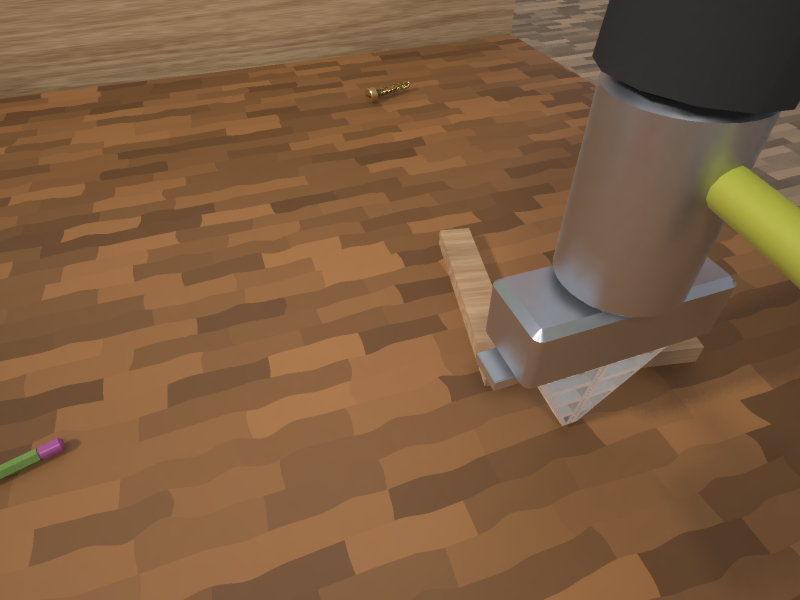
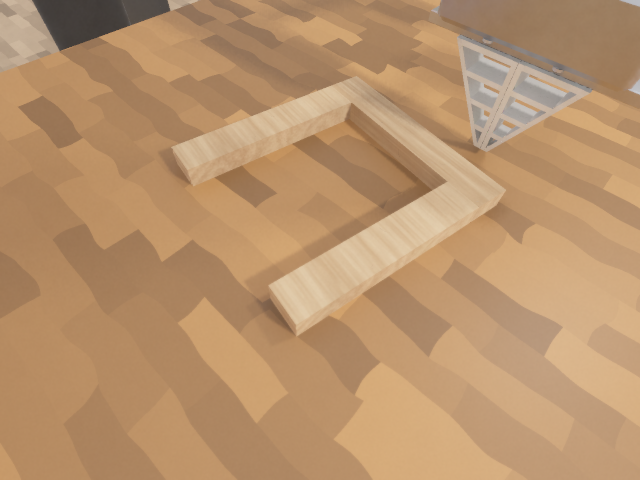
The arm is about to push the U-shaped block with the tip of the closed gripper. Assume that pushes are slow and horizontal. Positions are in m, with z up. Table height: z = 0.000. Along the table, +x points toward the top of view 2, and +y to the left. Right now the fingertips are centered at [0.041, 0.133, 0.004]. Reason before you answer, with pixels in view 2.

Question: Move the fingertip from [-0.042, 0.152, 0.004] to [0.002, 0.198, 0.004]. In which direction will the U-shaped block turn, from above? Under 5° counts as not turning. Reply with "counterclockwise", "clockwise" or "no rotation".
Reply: Center of mass: [352, 167]
Path: [489, 261] to [383, 191]
Looking along the push, its line passes 0.001 m left of the center of mass.
That leaves almost no lever to turn it.
Answer: no rotation
